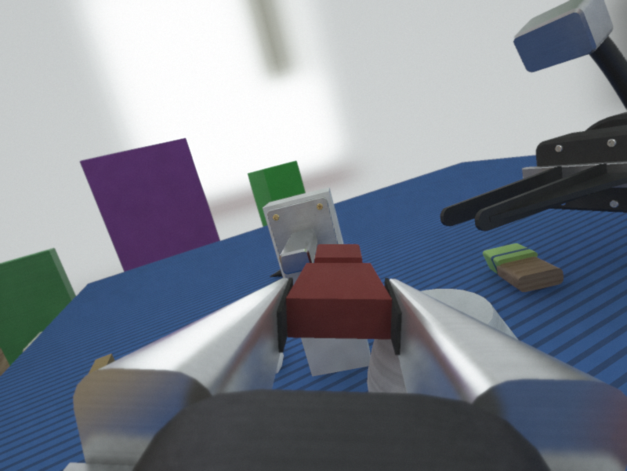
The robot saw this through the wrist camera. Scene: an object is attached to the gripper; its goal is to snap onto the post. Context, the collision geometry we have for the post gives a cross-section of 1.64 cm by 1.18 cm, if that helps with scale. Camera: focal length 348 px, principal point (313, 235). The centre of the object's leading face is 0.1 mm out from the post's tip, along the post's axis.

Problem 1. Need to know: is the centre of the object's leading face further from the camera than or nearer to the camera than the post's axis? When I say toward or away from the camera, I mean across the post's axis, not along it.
nearer
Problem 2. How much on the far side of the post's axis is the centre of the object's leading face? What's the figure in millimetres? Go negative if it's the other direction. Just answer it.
-5.6
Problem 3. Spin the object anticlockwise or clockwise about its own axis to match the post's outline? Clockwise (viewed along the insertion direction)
anticlockwise
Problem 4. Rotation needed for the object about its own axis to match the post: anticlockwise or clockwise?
anticlockwise
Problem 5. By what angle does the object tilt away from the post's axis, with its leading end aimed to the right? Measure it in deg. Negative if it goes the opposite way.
0
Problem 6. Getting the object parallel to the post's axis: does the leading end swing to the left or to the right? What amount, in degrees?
0 degrees
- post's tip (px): (295, 262)
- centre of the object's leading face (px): (338, 260)
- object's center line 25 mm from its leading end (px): (338, 277)
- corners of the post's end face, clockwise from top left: (280, 256), (306, 251), (310, 267), (285, 273)
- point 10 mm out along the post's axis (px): (293, 268)
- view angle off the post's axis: 20 degrees
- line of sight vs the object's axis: 18 degrees
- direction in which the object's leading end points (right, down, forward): [0.07, -0.25, 0.97]
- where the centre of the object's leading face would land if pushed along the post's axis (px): (338, 260)
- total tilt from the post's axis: 0 degrees
